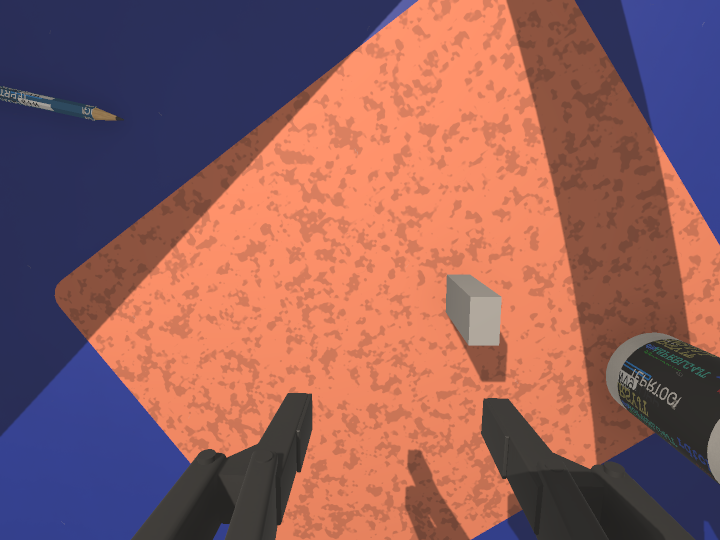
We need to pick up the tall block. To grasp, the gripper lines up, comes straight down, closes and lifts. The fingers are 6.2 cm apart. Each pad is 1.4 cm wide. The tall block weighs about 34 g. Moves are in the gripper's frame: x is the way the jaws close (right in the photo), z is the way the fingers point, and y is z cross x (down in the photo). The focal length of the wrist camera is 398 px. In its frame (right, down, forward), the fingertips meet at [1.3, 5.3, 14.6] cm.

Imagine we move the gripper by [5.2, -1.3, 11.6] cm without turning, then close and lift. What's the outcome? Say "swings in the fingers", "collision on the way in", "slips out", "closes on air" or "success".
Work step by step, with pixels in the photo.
Open fingertips: [418, 303] and [515, 305]
Their height above the table: 4.5 cm
Way in: clear.
The fingers overlap it by 2.9 cm from their tips.
Width at the pads: 1.8 cm
Once gripped, the pads press on it head-on.
Weight: about 34 g
Center of mass: [469, 305], 0.3 cm horizontally from the middle of where it's gripped
The pads can hold that.
Answer: success

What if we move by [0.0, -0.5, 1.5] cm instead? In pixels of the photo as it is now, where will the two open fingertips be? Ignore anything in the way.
[317, 380] and [472, 383]

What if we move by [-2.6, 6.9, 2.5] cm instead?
[265, 521] and [400, 526]

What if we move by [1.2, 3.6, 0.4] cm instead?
[343, 492] and [503, 497]

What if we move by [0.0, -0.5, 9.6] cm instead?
[336, 323] and [439, 325]

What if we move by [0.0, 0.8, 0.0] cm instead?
[312, 430] and [480, 435]
